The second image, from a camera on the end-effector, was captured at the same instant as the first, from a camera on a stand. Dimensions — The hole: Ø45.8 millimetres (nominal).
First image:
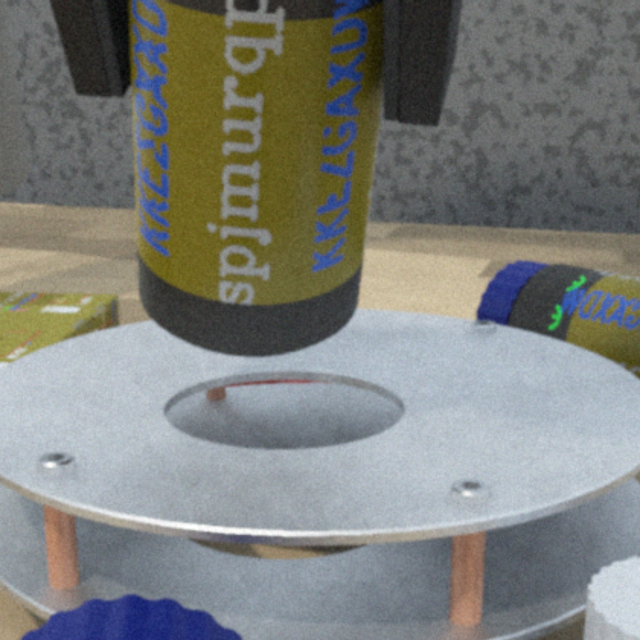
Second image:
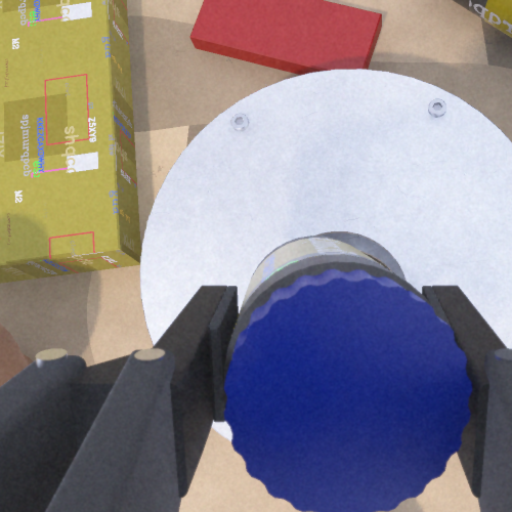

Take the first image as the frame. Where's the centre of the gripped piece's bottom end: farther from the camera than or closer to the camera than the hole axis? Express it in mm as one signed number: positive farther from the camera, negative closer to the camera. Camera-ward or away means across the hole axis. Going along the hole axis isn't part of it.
-4.1
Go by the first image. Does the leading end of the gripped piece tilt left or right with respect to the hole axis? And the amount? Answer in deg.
left, 3°
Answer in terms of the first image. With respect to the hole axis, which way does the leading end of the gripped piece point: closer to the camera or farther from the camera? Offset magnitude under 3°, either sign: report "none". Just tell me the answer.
farther
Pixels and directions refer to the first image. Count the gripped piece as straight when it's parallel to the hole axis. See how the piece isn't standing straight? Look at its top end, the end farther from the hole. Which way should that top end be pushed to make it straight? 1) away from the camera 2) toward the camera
1
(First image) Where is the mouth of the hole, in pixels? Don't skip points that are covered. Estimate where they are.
(284, 406)
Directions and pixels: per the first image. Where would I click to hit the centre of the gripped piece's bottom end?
(249, 297)
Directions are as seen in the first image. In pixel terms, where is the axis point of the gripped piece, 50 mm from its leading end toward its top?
(260, 25)
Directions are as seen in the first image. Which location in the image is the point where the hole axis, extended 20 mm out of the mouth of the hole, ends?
(283, 303)
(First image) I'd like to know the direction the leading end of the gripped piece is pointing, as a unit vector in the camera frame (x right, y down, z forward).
[-0.06, 0.79, 0.61]
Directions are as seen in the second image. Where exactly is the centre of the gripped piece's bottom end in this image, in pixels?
(315, 304)
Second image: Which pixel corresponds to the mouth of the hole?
(337, 299)
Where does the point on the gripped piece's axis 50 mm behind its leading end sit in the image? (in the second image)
(328, 340)
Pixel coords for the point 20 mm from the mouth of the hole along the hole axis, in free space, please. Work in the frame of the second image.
(333, 286)
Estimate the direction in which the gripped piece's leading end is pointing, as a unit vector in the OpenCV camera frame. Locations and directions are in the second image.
[-0.08, -0.14, 0.99]
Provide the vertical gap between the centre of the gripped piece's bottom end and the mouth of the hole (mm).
22.2 mm
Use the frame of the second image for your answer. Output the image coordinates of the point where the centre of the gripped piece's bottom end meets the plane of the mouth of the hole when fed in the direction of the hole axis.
(321, 317)
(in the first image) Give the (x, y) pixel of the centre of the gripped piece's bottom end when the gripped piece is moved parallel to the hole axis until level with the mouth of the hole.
(251, 413)
